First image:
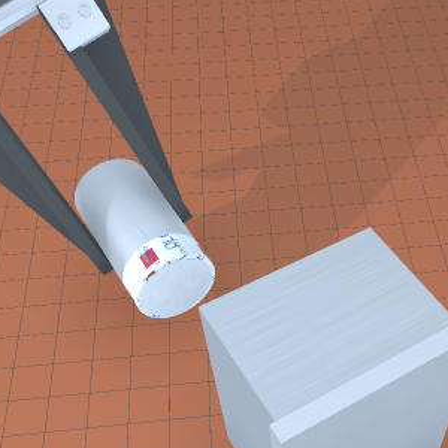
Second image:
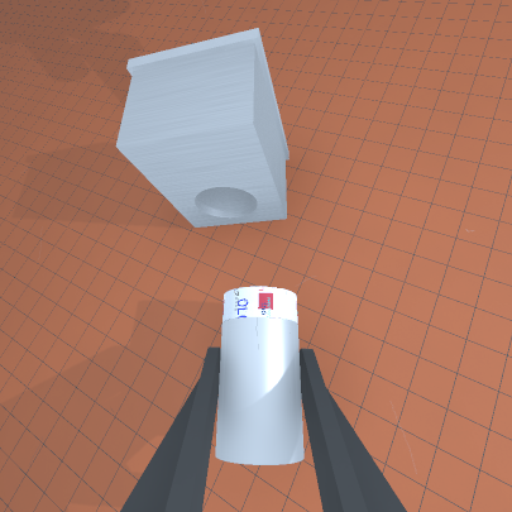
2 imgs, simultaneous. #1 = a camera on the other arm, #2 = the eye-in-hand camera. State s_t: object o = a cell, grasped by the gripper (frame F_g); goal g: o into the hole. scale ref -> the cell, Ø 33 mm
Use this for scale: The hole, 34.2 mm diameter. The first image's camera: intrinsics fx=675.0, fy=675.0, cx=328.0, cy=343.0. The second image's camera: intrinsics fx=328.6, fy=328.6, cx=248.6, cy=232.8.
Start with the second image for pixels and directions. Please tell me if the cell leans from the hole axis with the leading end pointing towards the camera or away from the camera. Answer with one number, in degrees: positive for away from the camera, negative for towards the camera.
2
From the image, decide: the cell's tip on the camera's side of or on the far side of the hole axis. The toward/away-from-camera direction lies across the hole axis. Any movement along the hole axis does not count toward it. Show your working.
The second image: leading end at [259, 296], hole at [226, 203]
The first image: leading end at [177, 288], hole at [292, 367]
Let g be the gap along the axis, d the offset away from the second image's camera, and s the offset to the right in the second image
s ≈ 18.2 mm
In the second image it looks 40.8 mm out along the axis: 0.88 g + 0.48 d - 0.03 s = 40.8
In the first image it looks 51.0 mm out along the axis: 0.88 g - 0.47 d = 51.0
Solving: g = 52.5 mm, d = -10.2 mm
So: Camera's side
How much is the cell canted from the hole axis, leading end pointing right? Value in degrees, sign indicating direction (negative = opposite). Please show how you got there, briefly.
Leading end at [259, 296]
50 mm back along its center line: [259, 423]
If it were straight, that would be at [258, 422]
The difference has a component of 0.4 px right
At about 2.56 px/mm, that's 0.4 / 2.56 = 0.2 mm
Its rear end leans asin(0.2 / 50) = 0° that way
So: 0
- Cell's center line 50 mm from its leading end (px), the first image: [123, 207]
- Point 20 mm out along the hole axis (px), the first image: [265, 330]
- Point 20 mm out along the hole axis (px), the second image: [224, 237]
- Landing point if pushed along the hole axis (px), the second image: [260, 195]
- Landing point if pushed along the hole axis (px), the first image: [242, 387]
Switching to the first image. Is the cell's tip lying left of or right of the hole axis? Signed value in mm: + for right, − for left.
-18.5
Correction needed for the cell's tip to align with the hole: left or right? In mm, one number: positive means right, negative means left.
18.5
